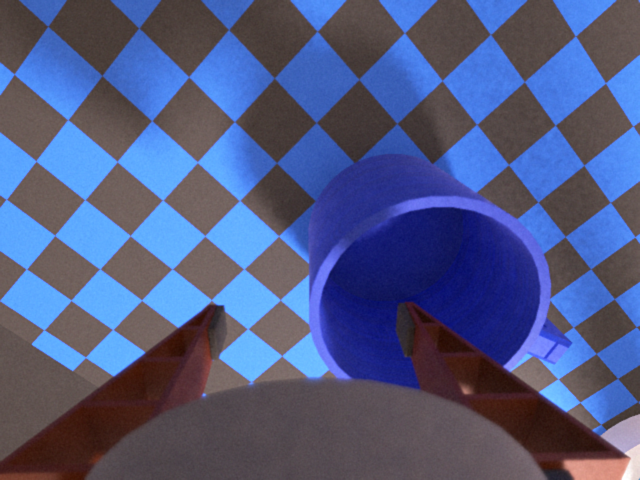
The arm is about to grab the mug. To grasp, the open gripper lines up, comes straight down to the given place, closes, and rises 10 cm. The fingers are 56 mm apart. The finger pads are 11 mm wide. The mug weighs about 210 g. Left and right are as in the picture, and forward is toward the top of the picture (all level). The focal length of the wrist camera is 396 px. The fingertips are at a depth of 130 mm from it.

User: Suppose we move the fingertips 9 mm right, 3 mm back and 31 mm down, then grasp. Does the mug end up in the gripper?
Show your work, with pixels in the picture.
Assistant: Open fingertips: (263, 282) and (400, 281)
Their height above the table: 51 mm
Way in: clear.
The fingers overlap it by 26 mm from their tips.
Width at the pads: 4 mm
Once gripped, the pads press on it head-on.
Weight: about 210 g
Center of mass: (411, 263), 45 mm horizontally from the middle of where it's gripped
The pads can hold that.
Answer: Yes
